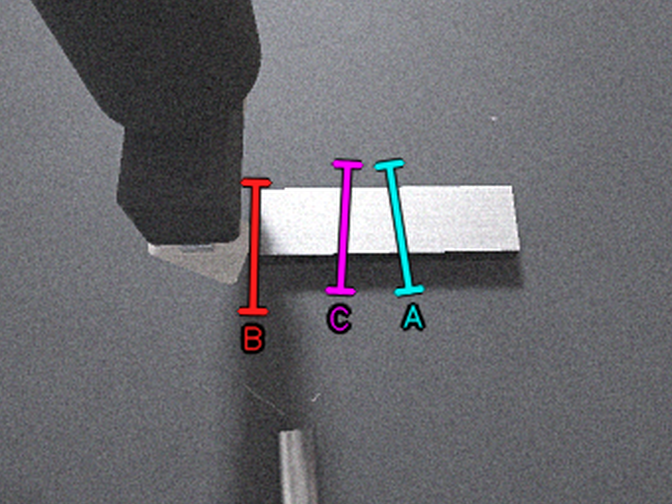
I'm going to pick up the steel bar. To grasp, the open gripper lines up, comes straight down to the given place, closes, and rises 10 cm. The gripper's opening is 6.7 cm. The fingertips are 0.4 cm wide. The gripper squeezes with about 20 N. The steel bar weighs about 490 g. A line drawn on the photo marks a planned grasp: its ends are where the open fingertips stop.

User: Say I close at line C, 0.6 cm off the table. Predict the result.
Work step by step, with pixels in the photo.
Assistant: Open fingertips: (340, 290) and (347, 164)
Way in: clear.
The fingers overlap it by 0.9 cm from their tips.
Width at the pads: 3.3 cm
Once gripped, the pads press on it head-on.
Weight: about 490 g
Center of mass: (386, 224), 2.1 cm horizontally from the middle of where it's gripped
The pads can hold that.
Answer: It's held firmly, and lifts cleanly.
